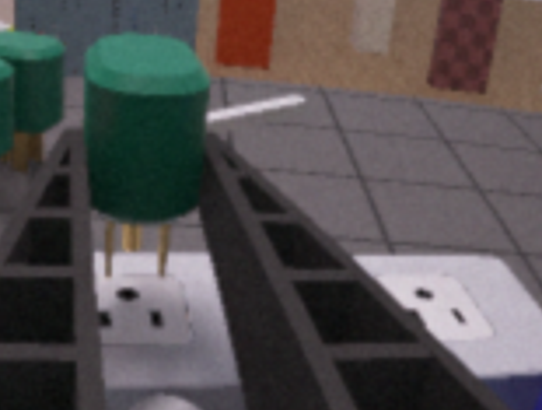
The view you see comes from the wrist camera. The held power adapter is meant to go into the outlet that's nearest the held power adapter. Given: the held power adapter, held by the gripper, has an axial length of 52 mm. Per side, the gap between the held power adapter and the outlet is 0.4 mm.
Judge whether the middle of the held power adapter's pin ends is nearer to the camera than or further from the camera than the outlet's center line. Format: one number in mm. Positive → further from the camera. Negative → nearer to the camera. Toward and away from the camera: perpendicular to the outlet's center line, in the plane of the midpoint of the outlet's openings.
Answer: 0.0
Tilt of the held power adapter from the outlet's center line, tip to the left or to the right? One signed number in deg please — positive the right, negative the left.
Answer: 0
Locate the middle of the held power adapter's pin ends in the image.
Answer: (132, 261)
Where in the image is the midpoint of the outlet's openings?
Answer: (129, 307)
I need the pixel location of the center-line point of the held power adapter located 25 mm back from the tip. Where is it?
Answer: (139, 166)
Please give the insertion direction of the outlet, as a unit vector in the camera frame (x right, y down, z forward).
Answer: [-0.03, 0.88, 0.48]
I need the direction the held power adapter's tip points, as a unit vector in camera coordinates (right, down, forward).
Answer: [-0.03, 0.88, 0.47]
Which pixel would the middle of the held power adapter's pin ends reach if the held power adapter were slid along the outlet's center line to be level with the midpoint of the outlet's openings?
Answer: (129, 307)
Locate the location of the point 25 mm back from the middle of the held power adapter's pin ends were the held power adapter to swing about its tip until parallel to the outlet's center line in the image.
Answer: (139, 166)
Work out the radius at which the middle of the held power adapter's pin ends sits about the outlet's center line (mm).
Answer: 0.0 mm
